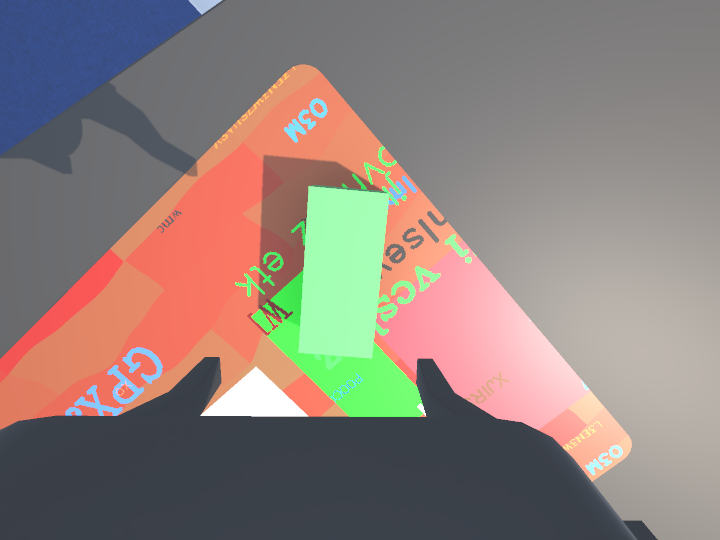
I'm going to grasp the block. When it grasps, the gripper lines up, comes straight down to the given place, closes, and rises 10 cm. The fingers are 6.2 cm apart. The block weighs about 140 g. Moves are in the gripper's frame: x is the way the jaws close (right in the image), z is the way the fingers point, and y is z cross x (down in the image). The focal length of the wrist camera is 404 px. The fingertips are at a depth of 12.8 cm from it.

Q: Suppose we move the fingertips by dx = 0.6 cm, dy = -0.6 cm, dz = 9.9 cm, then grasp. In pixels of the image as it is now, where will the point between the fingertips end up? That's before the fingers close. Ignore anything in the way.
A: [345, 277]

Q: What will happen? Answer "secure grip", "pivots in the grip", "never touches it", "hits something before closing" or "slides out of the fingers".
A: never touches it

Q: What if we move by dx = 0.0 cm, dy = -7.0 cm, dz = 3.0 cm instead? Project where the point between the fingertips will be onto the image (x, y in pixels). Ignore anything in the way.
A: [324, 147]

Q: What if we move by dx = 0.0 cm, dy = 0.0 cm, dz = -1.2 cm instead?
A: [315, 391]
